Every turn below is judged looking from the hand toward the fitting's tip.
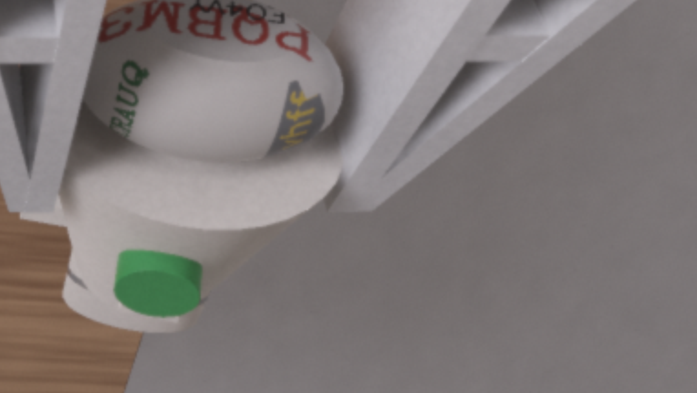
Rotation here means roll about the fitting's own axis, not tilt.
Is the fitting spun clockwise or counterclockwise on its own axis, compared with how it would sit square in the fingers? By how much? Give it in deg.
14 deg clockwise

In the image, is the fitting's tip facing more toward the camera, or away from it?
Away

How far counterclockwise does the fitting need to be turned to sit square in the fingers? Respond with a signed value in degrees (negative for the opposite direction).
14
